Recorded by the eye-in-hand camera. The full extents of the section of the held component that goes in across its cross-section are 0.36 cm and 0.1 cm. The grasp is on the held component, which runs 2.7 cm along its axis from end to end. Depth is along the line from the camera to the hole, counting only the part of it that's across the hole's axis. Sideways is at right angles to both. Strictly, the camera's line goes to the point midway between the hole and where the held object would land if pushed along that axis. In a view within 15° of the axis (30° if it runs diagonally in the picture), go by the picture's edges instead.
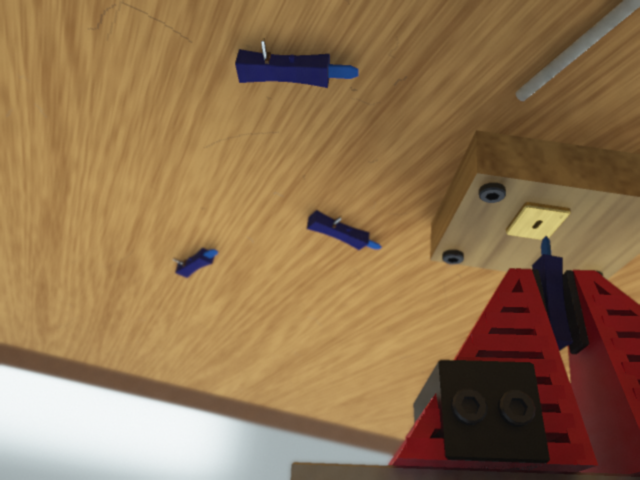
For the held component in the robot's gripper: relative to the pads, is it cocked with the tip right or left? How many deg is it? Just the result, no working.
right, 6 deg
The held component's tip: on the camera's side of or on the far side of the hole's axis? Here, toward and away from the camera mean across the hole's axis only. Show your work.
Tip at (544, 237), hole at (537, 224)
Gap along the axis ≈ 8.0 mm
Pushed straight in, it lands at (542, 210)
Its miss has a component of 14.0 px towards the camera
Scale that way ≈ 2.16 px/mm
Offset = 14.0 / 2.16 = 6.5 mm
=> camera's side
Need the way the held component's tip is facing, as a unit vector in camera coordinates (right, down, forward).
[0.13, -0.85, 0.51]
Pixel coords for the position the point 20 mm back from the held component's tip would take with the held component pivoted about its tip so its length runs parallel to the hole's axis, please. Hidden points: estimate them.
(552, 314)
